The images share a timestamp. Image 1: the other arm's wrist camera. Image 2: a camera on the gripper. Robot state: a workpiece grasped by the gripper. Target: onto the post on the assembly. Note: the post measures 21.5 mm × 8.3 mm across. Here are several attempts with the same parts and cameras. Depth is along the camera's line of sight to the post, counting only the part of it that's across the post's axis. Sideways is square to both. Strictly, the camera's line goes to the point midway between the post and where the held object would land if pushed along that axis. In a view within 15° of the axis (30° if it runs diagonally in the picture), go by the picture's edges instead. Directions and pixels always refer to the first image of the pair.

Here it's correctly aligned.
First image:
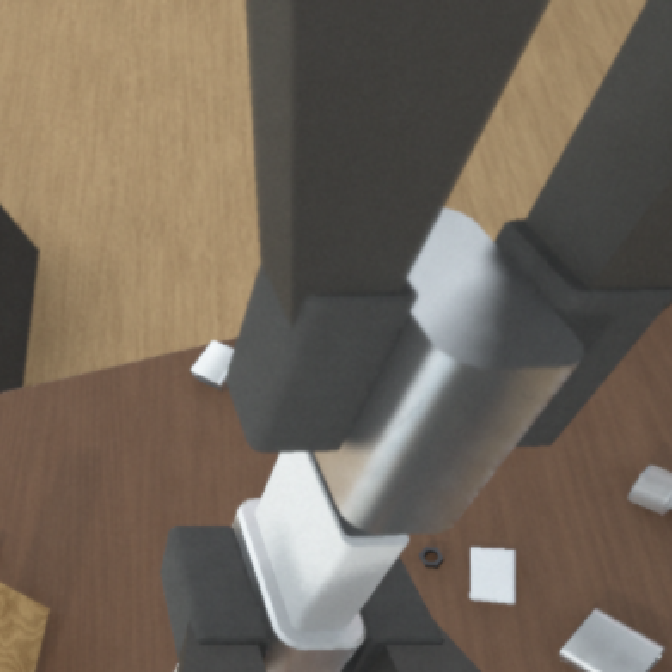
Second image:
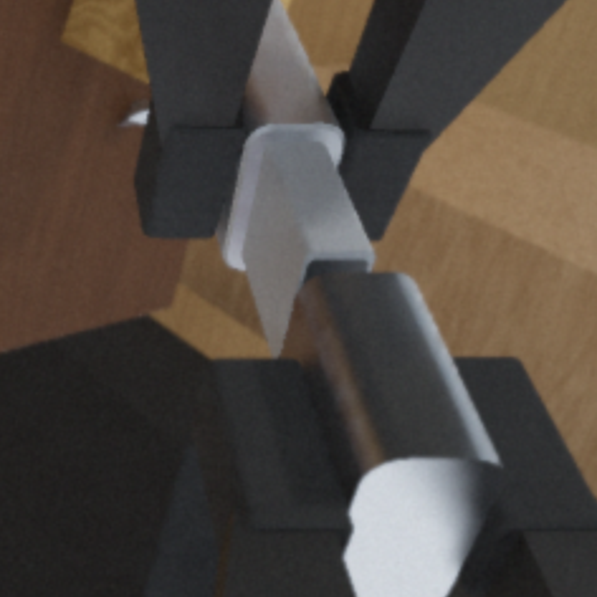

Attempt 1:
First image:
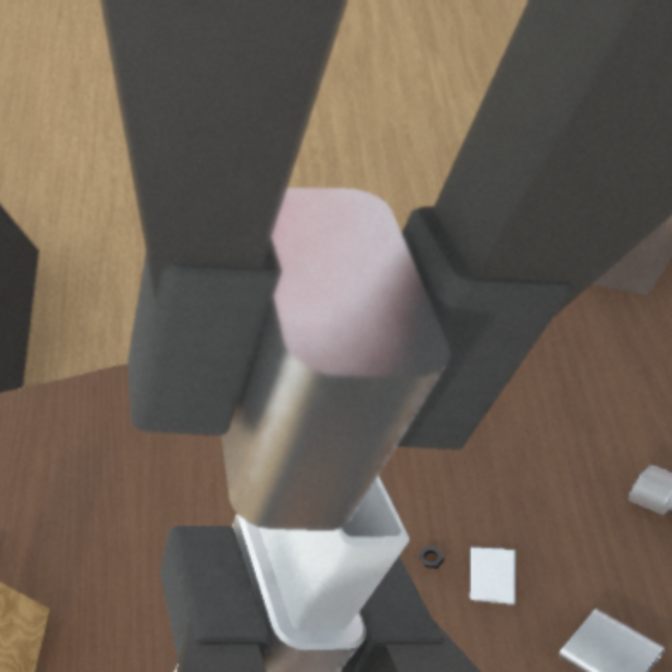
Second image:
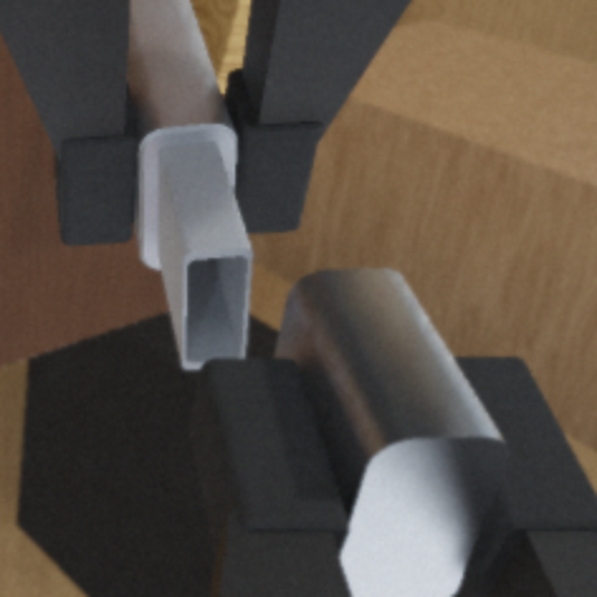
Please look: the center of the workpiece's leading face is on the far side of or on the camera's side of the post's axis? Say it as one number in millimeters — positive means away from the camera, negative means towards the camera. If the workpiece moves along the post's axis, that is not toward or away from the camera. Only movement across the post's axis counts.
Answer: -7.1
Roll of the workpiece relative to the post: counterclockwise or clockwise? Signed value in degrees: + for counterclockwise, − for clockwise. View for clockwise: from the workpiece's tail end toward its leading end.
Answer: -6
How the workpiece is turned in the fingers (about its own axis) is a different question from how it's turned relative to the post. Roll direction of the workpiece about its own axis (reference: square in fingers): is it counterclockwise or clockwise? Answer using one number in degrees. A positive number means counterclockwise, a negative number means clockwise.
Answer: 0
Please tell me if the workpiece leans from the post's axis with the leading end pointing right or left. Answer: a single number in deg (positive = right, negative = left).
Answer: 0
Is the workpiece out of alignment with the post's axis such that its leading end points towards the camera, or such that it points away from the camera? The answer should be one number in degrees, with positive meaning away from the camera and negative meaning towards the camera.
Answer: +6
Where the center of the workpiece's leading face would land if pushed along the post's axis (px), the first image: [258, 480]
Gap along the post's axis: 8.9 mm

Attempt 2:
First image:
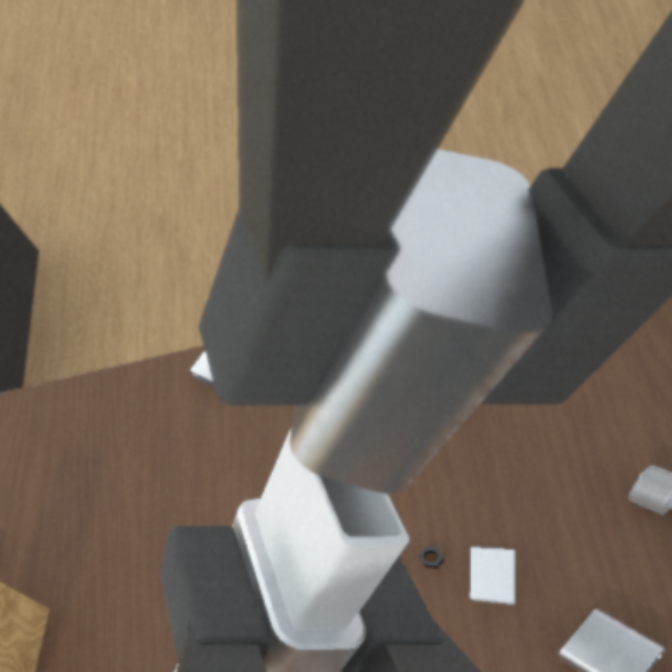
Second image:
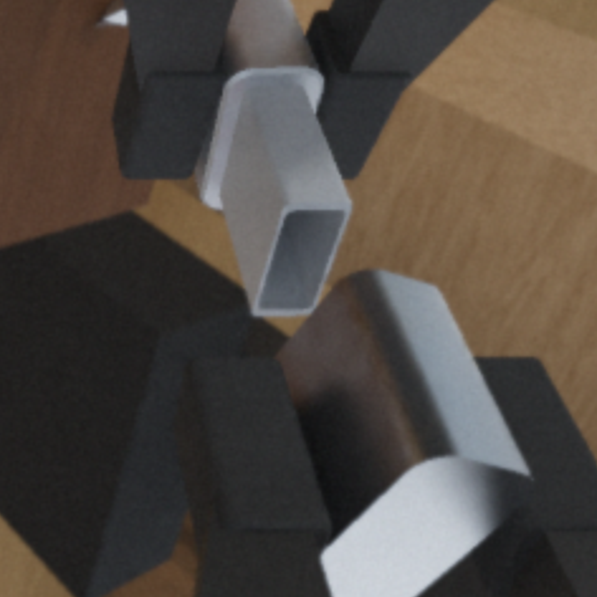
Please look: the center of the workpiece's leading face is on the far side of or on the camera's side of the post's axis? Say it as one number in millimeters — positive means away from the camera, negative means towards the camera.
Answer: +1.0
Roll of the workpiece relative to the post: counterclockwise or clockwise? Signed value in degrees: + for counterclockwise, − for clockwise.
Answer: -21
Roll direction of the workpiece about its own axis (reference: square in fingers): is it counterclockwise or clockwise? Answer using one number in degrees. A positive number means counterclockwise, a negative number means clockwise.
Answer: -21
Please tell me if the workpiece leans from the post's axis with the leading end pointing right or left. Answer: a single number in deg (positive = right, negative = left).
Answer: -5
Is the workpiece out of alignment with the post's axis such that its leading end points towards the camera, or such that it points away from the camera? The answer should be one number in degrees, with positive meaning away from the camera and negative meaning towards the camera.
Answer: +4
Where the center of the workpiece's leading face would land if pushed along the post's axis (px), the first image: [322, 459]
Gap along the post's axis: 11.8 mm

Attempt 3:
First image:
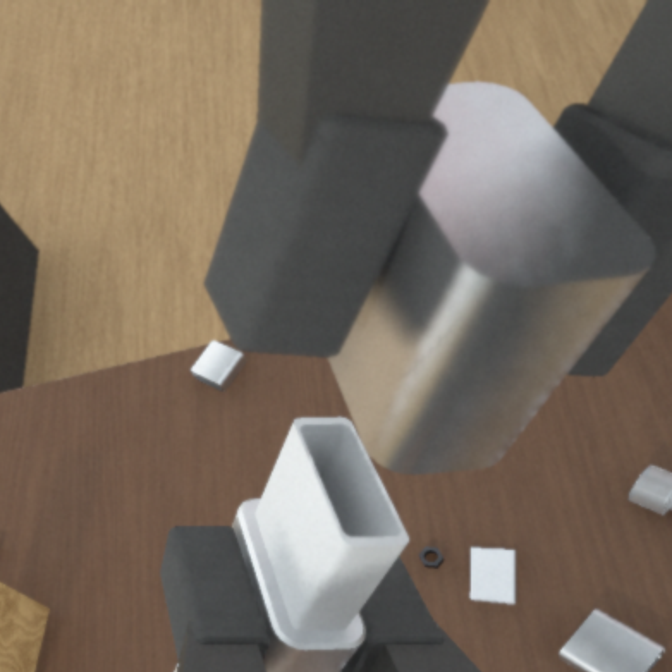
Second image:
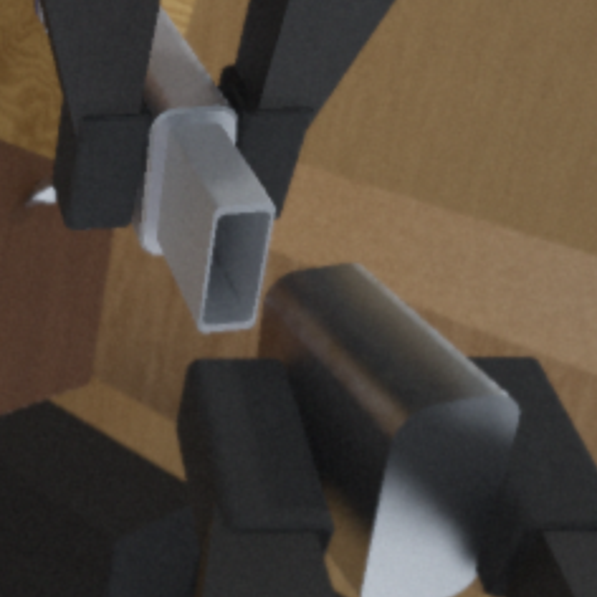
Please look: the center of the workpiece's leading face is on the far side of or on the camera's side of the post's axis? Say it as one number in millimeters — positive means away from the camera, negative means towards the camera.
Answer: -2.0
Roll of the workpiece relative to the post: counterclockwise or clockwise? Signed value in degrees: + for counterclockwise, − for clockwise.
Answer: 0
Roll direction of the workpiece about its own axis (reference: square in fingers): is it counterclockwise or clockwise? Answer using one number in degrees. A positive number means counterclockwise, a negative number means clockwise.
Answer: +1
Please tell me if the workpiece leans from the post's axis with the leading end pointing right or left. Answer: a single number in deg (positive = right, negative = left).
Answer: +1
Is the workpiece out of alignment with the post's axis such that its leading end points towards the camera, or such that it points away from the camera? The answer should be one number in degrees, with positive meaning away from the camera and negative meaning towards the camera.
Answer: +9
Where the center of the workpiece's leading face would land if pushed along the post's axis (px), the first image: [337, 484]
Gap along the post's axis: 20.2 mm
